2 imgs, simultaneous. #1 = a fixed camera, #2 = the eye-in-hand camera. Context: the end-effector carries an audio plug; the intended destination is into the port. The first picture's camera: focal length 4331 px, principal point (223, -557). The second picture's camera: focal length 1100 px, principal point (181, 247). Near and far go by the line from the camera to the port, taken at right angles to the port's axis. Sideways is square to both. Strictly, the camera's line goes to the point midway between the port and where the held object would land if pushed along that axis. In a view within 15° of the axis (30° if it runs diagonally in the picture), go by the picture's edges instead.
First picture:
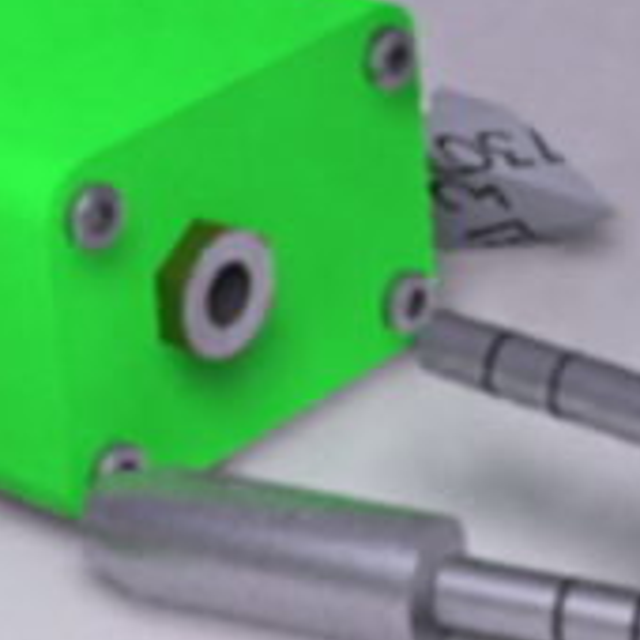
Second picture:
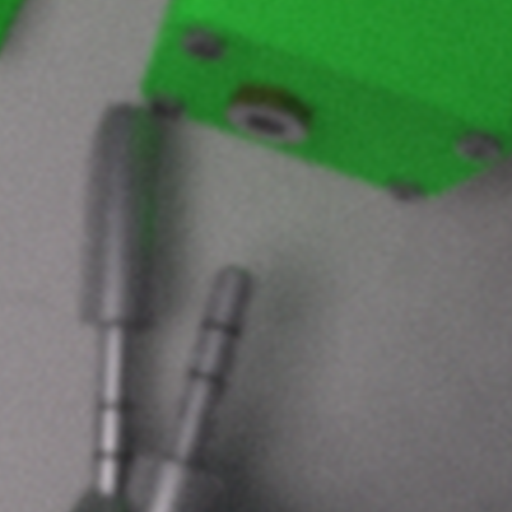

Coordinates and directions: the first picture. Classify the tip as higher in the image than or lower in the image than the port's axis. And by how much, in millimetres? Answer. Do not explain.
2 mm higher

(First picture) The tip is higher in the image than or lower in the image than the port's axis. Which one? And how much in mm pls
2 mm higher

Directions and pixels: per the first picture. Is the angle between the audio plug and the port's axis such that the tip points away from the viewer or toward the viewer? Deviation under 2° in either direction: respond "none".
none
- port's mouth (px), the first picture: (228, 294)
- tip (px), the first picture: (429, 339)
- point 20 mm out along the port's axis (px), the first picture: (385, 348)
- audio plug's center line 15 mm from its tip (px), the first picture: (555, 381)
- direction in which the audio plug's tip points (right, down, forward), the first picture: [-0.74, -0.12, 0.67]
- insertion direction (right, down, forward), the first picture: [-0.74, -0.12, 0.66]
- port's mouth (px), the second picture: (266, 124)
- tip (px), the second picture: (238, 270)
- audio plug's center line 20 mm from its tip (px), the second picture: (200, 400)
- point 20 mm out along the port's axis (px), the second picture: (230, 244)
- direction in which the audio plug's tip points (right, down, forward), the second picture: [0.28, -0.92, 0.25]
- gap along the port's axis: 24 mm
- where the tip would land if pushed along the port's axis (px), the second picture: (280, 126)
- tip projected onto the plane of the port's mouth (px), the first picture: (241, 275)

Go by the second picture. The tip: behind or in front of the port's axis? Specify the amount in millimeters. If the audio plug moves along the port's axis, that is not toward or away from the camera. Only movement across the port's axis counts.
1 mm in front
